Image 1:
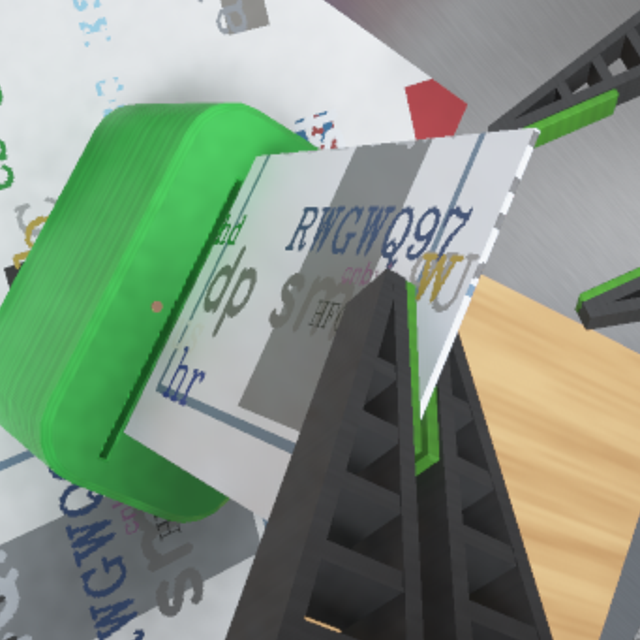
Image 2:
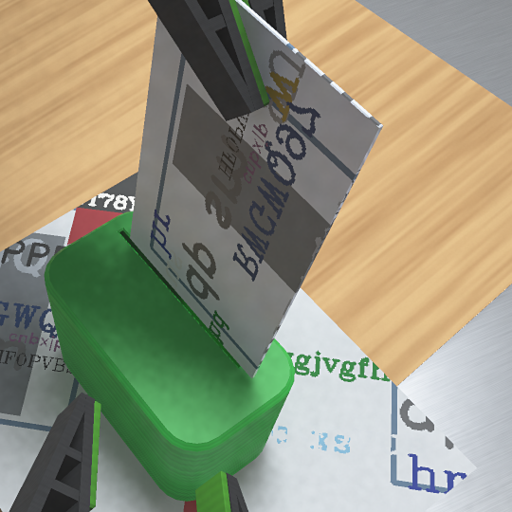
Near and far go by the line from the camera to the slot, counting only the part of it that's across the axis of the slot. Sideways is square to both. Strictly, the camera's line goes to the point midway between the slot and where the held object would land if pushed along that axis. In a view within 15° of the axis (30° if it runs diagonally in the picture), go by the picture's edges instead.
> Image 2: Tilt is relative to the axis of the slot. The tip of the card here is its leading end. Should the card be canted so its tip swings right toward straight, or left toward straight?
Right
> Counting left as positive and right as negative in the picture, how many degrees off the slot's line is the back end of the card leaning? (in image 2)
-5°
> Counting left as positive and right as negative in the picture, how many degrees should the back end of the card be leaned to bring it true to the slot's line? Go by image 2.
5°
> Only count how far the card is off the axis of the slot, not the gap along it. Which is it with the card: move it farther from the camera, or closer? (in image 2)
Move it farther from the camera, 4.2 mm.
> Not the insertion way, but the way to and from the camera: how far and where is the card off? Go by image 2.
4.2 mm too close to the camera
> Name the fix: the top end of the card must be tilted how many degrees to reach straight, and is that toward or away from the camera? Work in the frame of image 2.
3 degrees toward the camera
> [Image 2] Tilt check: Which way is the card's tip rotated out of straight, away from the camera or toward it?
The tip is rotated 3° toward the camera.
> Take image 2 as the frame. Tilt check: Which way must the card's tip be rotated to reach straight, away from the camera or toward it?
The tip must be rotated 3° away from the camera.
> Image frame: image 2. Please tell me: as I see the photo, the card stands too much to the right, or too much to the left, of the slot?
Too much to the right
